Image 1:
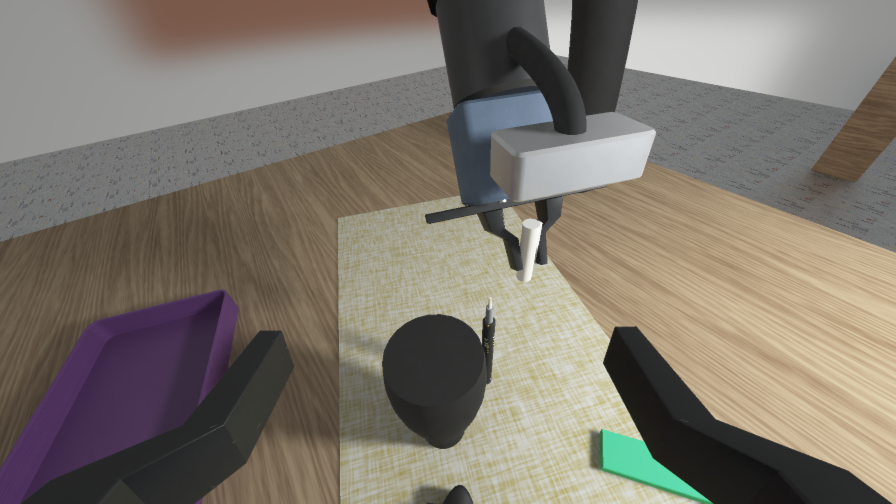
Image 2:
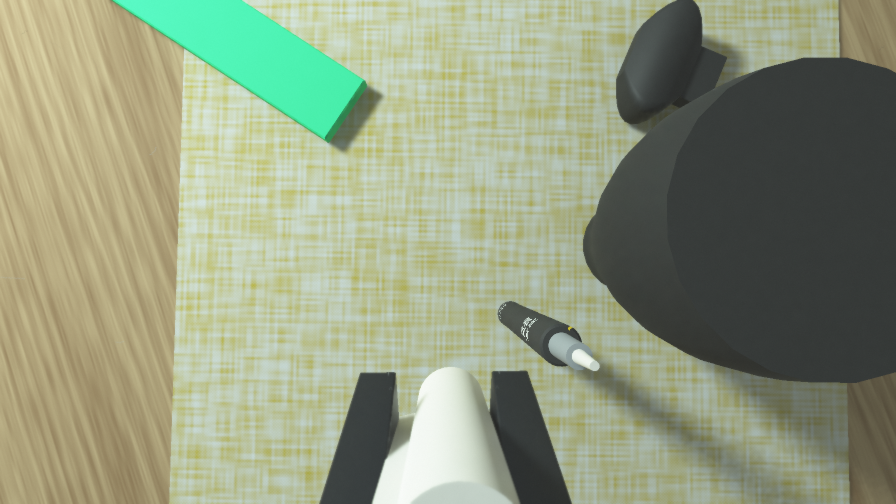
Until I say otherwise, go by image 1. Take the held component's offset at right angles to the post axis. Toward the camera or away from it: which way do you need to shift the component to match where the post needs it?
Toward

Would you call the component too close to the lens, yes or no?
No

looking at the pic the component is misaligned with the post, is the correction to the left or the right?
to the left

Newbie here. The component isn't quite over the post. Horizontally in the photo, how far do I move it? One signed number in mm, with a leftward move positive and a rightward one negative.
+22.1 mm

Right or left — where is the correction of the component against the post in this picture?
Left
